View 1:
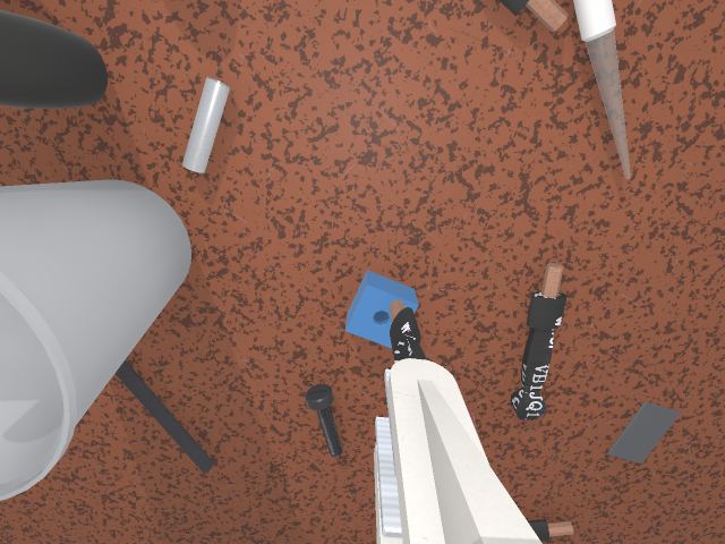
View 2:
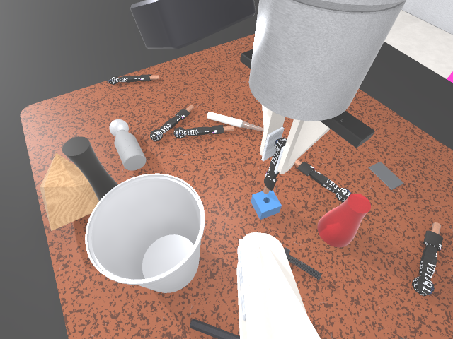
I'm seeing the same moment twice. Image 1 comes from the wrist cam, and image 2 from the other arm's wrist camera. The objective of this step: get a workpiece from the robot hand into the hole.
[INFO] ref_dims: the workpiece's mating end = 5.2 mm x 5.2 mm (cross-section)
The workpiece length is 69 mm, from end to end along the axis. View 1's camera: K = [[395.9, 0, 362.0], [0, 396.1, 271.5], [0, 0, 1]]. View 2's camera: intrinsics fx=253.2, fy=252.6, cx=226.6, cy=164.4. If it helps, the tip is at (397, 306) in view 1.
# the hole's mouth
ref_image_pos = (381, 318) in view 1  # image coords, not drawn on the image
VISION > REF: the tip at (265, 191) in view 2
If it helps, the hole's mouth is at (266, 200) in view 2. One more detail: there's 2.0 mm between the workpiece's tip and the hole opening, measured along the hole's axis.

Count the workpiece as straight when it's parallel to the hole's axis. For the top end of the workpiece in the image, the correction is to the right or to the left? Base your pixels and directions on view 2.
left

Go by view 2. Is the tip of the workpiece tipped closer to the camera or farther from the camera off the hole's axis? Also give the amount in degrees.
1 degree closer

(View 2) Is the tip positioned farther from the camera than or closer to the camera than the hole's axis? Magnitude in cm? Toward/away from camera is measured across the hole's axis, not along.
0.72 cm farther

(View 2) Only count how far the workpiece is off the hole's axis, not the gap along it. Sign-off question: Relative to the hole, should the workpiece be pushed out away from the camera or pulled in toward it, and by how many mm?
In toward the camera, 7.2 mm
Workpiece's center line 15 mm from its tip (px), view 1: (402, 330)
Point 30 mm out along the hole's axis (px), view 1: (385, 368)
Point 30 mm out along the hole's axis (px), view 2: (271, 181)
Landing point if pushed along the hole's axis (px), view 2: (265, 192)
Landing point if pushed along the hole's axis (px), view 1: (396, 303)
